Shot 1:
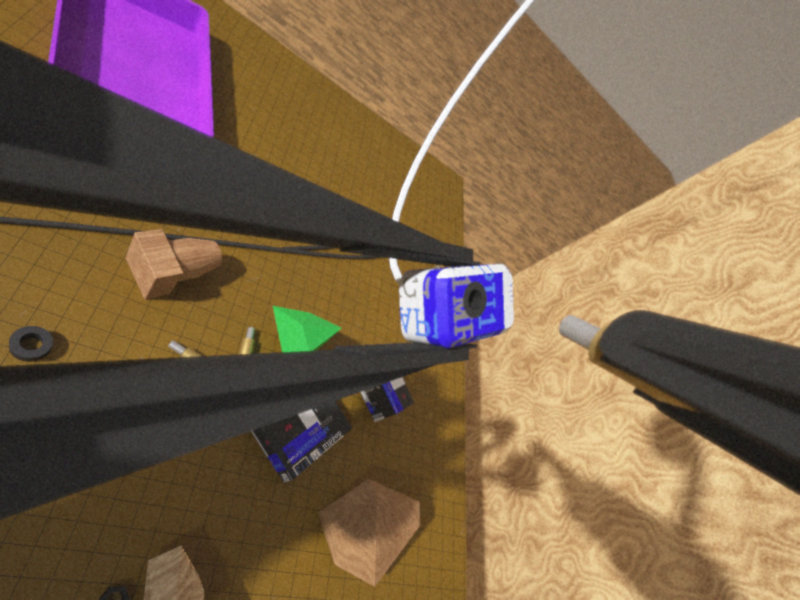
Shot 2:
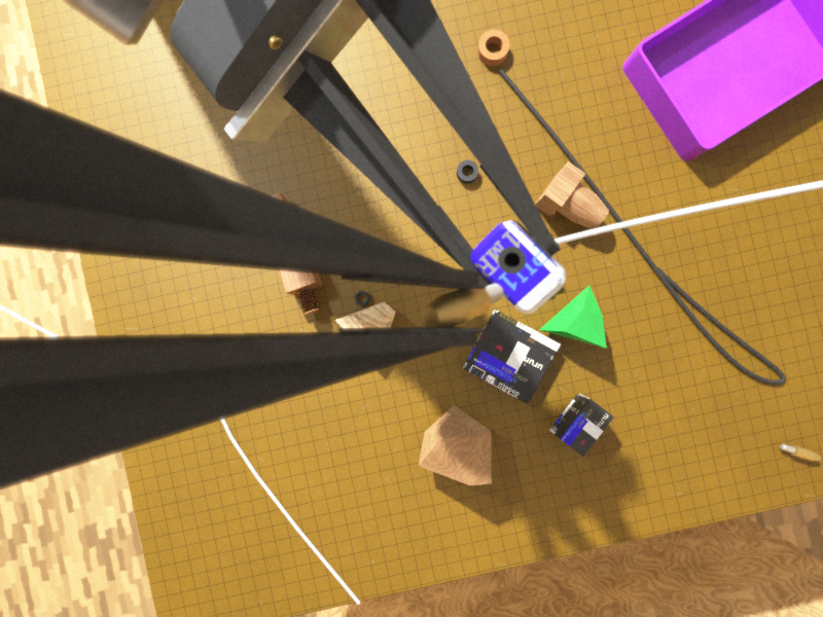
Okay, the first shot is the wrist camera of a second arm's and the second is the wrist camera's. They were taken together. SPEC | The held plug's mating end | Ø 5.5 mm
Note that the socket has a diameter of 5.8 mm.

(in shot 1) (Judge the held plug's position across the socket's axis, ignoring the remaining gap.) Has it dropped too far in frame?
Yes

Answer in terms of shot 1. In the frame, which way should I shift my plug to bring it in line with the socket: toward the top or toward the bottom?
top

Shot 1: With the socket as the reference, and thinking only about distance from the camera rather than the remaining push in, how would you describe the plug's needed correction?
Closer to the camera

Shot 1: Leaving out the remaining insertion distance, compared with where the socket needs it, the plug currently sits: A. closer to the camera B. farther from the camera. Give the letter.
B

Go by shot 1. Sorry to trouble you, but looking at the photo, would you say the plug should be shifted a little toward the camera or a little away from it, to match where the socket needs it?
toward

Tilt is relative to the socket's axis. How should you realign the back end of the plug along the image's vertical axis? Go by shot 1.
Tilt it up

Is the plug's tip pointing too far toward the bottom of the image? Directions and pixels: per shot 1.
No

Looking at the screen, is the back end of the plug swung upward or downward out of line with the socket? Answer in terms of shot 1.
downward

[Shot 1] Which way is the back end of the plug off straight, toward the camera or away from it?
Toward the camera, by 11°.
